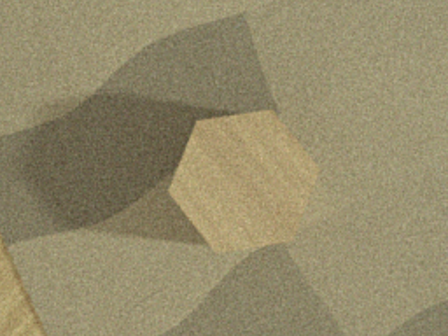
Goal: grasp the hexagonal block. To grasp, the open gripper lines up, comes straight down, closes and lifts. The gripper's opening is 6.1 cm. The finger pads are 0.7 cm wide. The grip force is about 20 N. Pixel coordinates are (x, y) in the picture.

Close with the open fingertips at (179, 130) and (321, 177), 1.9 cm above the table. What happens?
It's held firmly, and lifts cleanly.
